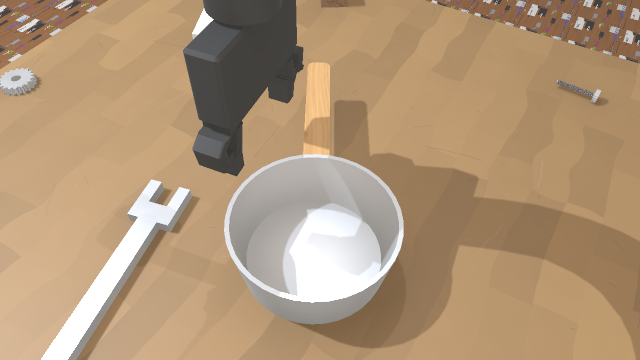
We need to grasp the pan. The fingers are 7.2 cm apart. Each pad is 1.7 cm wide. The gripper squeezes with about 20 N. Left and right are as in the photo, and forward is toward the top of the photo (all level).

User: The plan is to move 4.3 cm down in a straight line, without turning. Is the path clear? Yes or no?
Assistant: No
